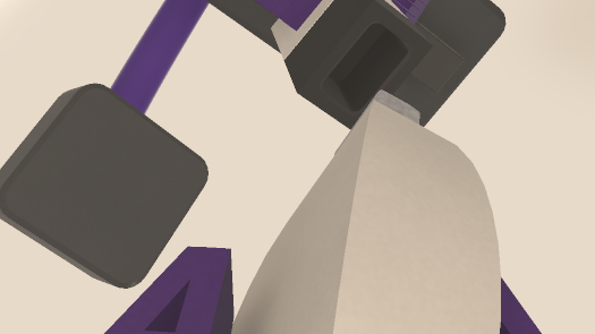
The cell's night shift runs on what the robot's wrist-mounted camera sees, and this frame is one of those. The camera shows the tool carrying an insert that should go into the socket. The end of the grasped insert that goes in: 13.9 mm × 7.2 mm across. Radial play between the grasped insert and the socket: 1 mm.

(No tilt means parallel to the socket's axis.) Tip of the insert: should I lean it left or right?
Left.
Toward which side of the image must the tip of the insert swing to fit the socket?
Left
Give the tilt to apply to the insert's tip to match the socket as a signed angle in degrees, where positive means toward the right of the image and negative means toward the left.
-19°
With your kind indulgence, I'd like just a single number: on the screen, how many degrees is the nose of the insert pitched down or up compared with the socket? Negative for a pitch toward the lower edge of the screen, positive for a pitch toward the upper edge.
+7°
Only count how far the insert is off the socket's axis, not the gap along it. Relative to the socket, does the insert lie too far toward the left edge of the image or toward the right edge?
It lies too far toward the left edge.
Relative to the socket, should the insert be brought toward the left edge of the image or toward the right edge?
It should be brought toward the right edge.
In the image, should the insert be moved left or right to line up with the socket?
Right
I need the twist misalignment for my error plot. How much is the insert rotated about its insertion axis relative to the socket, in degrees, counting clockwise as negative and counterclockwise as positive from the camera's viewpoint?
11°
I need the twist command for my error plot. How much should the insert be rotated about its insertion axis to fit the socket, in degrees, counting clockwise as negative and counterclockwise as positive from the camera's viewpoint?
-11°
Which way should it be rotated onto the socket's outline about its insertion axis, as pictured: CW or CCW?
CW
